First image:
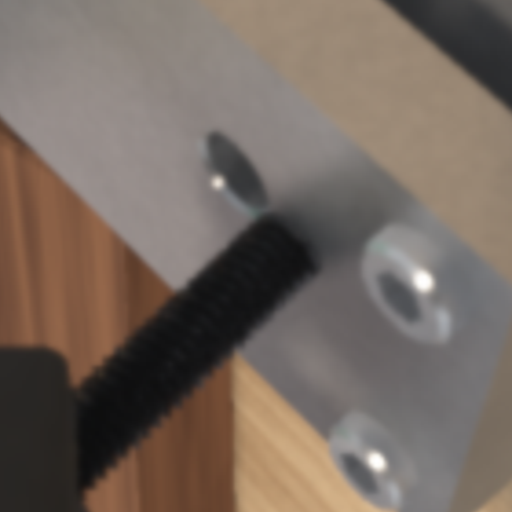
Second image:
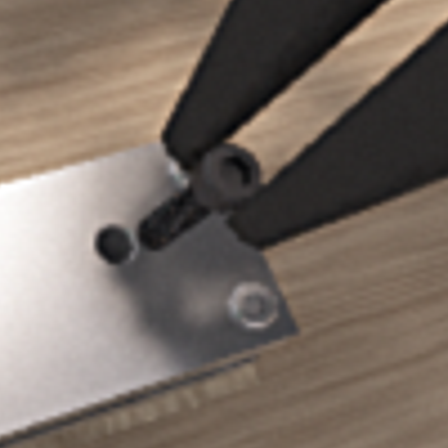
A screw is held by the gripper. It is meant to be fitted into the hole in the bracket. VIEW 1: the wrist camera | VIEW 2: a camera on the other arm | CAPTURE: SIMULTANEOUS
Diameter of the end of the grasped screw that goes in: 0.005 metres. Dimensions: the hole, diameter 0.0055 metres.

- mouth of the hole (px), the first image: (233, 174)
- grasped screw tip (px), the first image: (291, 242)
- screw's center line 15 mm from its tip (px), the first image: (99, 423)
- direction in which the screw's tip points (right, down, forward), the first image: [0.67, -0.62, 0.41]
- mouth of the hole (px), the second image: (115, 244)
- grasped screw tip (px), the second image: (152, 234)
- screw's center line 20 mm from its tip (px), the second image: (223, 181)
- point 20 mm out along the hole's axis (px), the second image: (165, 182)
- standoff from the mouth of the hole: 0.4 mm
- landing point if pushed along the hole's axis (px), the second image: (151, 235)
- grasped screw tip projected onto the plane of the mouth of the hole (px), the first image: (296, 238)
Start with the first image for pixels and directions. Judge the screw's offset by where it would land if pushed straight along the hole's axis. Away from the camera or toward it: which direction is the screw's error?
Toward the camera.
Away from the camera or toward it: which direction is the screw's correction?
Away from the camera.
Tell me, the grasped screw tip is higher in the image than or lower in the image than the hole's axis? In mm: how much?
lower, 5.1 mm
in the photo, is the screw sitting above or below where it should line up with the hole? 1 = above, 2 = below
2
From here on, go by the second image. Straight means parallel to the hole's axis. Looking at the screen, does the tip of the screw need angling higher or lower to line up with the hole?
Lower
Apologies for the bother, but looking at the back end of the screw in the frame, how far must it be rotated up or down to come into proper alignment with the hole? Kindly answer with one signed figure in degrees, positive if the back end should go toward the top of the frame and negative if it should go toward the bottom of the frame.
+3°
